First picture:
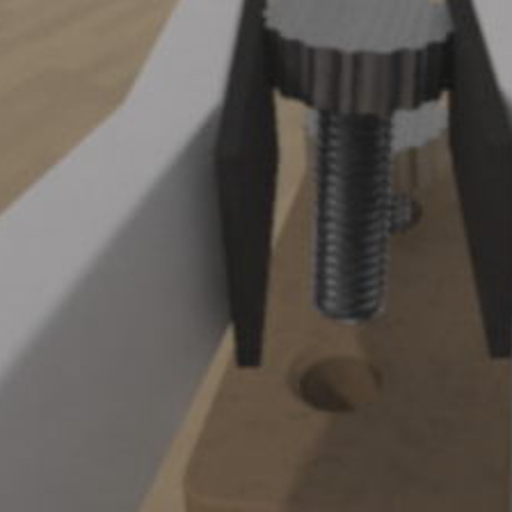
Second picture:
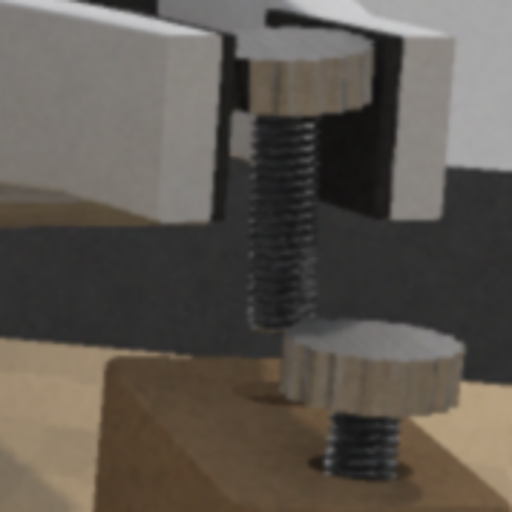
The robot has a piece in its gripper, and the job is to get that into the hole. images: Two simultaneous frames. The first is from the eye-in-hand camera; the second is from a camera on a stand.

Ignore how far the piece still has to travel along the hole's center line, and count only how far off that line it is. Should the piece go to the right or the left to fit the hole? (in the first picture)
It should go to the left.
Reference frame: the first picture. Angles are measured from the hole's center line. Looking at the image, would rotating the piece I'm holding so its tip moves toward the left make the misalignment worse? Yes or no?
Yes
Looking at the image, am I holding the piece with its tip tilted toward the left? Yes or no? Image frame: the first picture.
Yes
